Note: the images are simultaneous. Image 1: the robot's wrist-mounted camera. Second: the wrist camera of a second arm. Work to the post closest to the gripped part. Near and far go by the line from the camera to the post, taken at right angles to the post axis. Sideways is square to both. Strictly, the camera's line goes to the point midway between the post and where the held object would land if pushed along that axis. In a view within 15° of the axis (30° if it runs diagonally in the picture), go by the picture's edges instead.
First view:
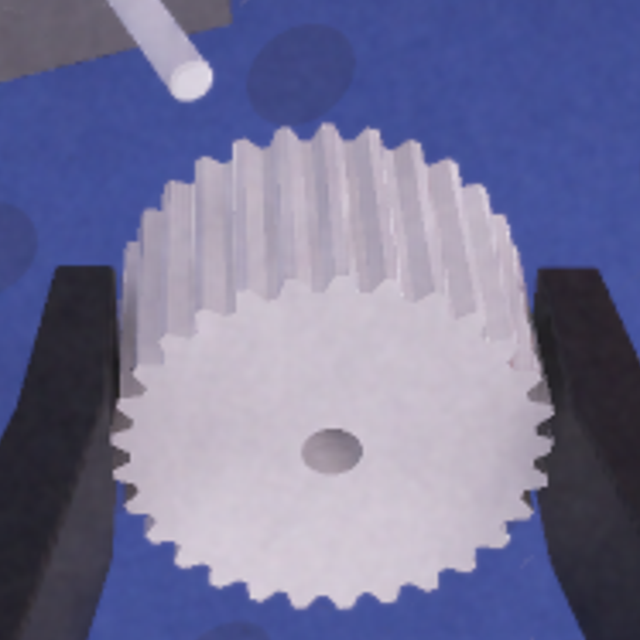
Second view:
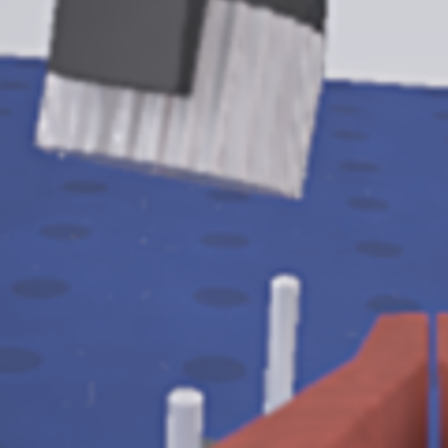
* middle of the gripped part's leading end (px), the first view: (319, 291)
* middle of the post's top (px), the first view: (192, 83)
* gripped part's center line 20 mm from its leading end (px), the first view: (330, 429)
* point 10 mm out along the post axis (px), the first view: (225, 129)
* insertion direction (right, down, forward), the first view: [-0.32, -0.50, 0.80]
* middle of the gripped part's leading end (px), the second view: (170, 172)
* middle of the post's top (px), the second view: (185, 394)
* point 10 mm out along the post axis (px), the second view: (187, 335)
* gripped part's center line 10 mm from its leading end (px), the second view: (182, 104)
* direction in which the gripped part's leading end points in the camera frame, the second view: [-0.18, 0.98, 0.04]
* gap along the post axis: 35.3 mm
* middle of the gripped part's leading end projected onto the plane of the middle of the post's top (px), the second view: (165, 390)
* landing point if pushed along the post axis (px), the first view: (192, 110)
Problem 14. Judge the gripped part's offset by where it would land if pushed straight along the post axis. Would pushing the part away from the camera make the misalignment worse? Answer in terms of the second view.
Yes
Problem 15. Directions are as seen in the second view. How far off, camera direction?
1.5 mm too far from the camera.
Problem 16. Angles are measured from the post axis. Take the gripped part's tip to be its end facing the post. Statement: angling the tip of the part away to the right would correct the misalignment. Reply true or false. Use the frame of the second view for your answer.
true
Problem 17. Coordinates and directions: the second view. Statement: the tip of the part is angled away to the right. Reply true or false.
false
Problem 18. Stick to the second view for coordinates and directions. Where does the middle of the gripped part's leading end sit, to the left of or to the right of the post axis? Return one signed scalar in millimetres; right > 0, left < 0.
-3.2
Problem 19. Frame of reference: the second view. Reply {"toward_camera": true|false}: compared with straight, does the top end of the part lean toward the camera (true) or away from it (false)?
{"toward_camera": false}
